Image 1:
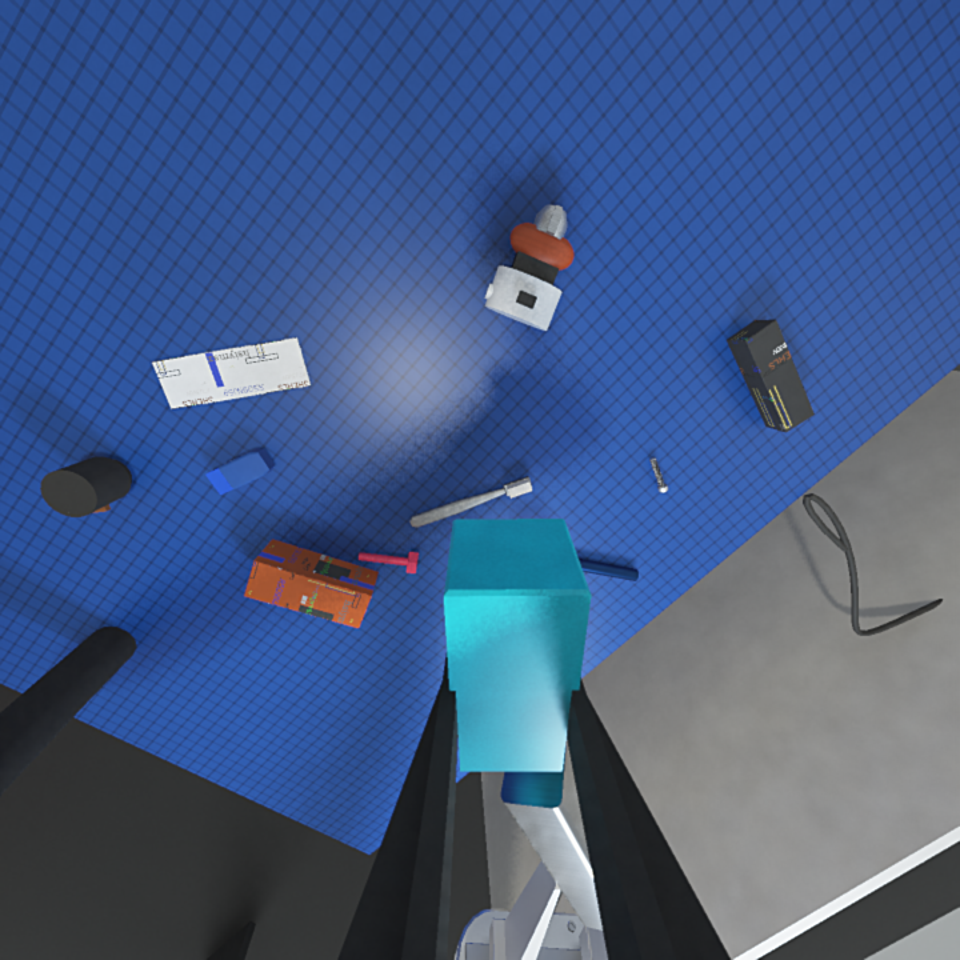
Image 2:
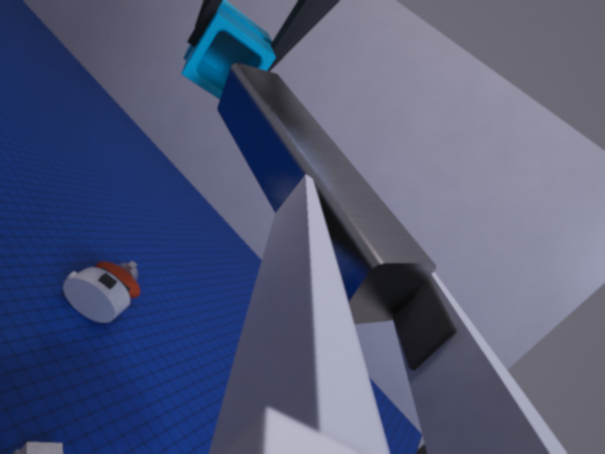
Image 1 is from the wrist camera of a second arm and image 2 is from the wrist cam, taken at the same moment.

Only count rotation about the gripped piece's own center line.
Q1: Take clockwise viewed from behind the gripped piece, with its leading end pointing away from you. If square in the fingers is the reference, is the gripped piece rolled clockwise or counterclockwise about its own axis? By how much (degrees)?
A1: 15° counterclockwise

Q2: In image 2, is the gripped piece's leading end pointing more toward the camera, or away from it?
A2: away

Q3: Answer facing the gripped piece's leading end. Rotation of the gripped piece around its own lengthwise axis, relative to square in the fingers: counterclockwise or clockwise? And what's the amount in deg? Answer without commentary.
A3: 15° clockwise

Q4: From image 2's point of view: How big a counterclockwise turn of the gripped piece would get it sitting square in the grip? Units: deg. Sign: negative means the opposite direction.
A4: -15

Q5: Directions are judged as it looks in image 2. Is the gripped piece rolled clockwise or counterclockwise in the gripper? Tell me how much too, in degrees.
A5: 15° counterclockwise
